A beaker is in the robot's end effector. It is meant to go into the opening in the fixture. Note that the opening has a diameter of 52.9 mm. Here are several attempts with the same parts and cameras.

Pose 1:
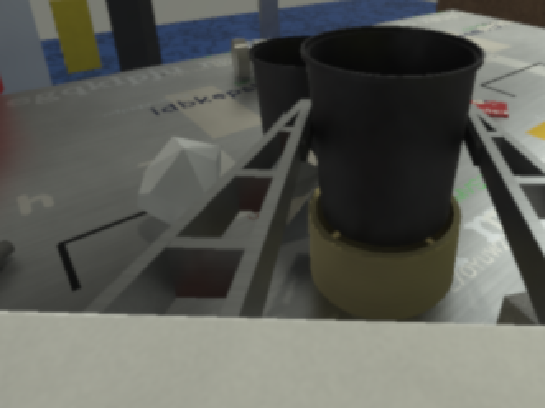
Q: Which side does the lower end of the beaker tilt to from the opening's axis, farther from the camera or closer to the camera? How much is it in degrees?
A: 0°

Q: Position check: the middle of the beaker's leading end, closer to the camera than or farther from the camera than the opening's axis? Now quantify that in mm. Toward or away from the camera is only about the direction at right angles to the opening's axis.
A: 0.0 mm

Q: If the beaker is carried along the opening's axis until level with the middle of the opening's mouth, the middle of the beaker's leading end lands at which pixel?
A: (384, 205)

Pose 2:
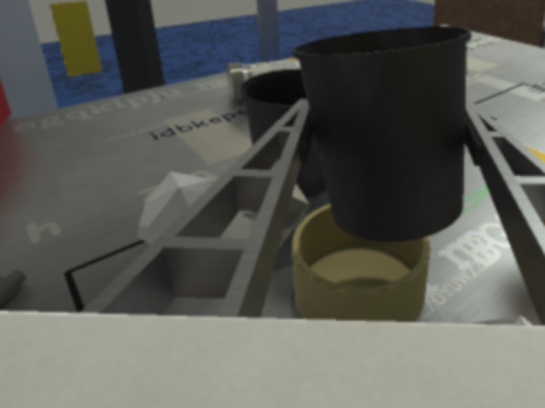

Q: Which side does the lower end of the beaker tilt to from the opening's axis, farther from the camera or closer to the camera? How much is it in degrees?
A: Closer, 8°

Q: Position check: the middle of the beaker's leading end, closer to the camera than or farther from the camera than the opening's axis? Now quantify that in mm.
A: Closer, 13.0 mm

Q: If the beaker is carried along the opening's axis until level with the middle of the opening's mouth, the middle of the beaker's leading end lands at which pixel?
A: (393, 263)

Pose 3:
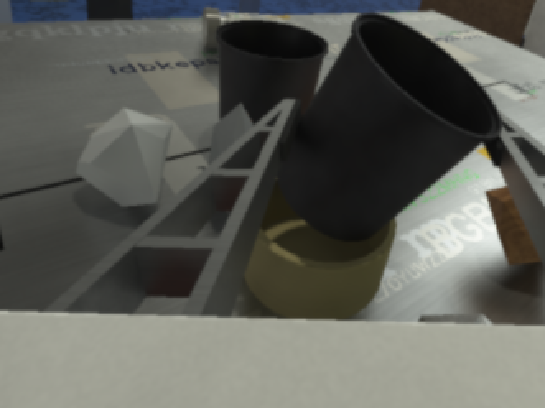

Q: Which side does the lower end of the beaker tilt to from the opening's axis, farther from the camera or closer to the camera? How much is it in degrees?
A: Farther, 5°

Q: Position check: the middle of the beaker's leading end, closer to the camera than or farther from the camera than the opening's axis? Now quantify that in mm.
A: Farther, 3.0 mm

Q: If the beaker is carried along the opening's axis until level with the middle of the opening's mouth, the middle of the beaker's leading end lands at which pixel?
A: (328, 206)

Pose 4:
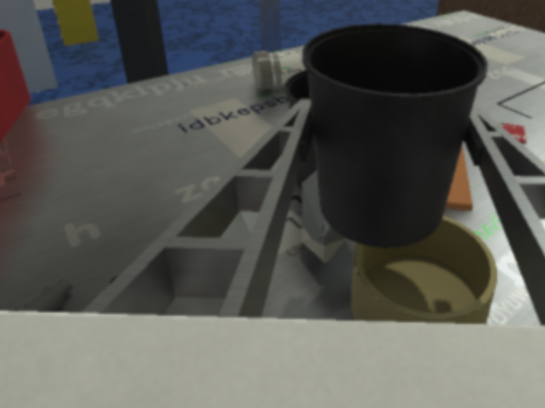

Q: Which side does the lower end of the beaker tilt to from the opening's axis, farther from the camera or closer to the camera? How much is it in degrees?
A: Farther, 2°

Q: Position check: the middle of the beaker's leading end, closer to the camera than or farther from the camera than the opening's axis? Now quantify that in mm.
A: Farther, 0.8 mm

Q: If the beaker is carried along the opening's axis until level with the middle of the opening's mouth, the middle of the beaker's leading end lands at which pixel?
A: (377, 248)

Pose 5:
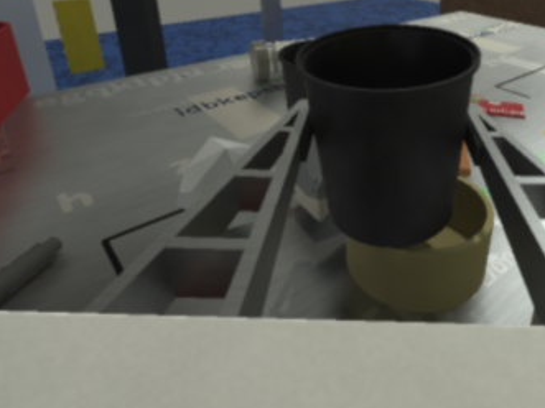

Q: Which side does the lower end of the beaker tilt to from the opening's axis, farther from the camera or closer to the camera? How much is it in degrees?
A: Farther, 5°

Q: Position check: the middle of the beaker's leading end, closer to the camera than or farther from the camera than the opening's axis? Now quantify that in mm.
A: Closer, 5.5 mm

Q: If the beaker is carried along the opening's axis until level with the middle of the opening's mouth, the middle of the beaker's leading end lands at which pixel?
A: (390, 208)

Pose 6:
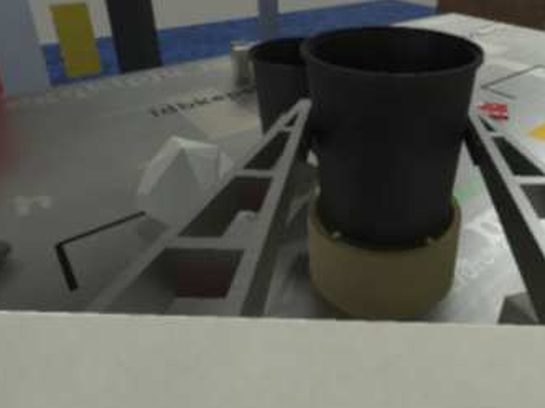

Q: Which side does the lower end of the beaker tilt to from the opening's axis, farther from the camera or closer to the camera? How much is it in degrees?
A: 0°

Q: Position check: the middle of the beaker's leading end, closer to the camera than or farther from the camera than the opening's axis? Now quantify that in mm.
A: Farther, 0.4 mm

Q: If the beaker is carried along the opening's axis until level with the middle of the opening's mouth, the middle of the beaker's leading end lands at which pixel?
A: (384, 203)

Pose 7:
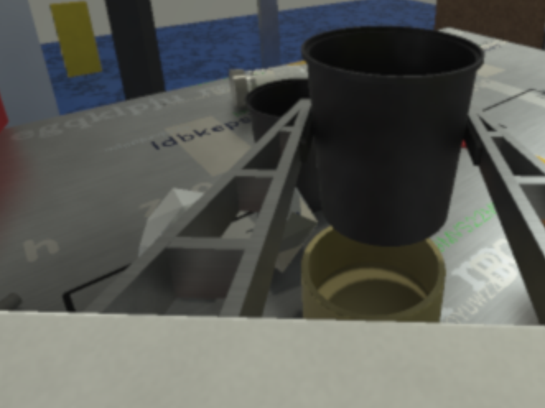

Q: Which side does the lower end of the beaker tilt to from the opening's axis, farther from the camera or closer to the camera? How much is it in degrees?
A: 0°

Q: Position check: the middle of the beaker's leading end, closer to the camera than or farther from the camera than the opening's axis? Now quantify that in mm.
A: Farther, 1.5 mm

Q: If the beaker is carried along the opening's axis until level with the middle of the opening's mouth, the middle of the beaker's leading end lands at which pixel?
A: (382, 259)

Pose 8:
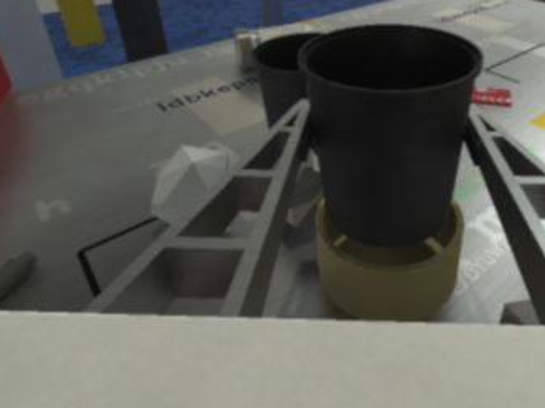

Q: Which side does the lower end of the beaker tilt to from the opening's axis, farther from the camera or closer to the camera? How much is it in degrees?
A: 0°

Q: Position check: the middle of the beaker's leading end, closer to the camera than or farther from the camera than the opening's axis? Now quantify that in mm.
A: Closer, 0.2 mm

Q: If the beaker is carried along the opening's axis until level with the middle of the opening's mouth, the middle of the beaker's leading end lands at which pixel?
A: (386, 214)
